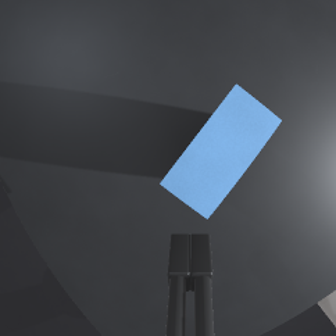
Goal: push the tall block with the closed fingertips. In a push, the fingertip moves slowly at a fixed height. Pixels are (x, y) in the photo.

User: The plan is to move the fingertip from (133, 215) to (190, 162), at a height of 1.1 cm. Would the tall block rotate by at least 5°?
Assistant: No
